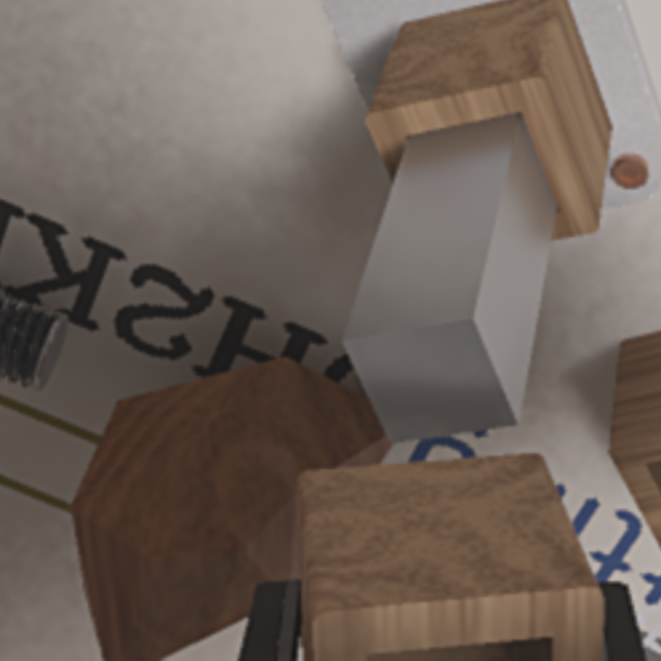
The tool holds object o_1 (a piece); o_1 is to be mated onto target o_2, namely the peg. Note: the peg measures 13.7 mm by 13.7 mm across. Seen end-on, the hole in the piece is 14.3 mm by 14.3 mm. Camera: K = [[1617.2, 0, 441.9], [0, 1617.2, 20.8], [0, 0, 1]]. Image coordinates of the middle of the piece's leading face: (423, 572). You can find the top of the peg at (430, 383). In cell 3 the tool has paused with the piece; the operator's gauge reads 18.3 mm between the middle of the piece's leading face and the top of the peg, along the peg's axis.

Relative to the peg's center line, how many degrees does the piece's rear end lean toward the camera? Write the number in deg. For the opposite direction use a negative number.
20

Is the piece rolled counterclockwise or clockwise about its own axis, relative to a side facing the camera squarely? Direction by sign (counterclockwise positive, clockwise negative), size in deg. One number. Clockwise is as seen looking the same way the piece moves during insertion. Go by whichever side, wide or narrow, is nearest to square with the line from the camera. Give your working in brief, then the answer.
Across its leading end, its midline runs from (299, 583) to (544, 561)
Square to the camera, that would run from (302, 605) to (542, 540)
So it's rolled about 11° clockwise
=> -11

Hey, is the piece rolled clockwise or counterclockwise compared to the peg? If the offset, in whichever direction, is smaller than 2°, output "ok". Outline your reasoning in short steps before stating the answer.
Across its leading end, its midline runs from (299, 583) to (544, 561)
Matched to the peg, that would run from (307, 619) to (537, 526)
So it's rolled about 19° clockwise
=> Clockwise

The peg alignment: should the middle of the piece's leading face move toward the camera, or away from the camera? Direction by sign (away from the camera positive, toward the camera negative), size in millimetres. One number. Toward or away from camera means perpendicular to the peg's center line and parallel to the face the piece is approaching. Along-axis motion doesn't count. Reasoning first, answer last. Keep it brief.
Leading end at (423, 572), peg at (430, 383)
Gap along the axis ≈ 18.3 mm
Pushed straight on, it lands at (455, 428)
Its miss has a component of 37.7 px away from the camera
Scale that way ≈ 7.49 px/mm
Offset = 37.7 / 7.49 = 5.0 mm
=> -5.0

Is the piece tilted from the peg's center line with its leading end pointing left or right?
Left

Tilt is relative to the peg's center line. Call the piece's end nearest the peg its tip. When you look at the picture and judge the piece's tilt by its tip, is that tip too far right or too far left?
The tip is too far left.

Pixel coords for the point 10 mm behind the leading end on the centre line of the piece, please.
(439, 638)

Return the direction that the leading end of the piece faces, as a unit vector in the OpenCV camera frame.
[-0.14, -0.22, 0.96]

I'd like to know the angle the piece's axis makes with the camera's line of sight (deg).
33°

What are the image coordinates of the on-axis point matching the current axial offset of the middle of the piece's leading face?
(395, 525)
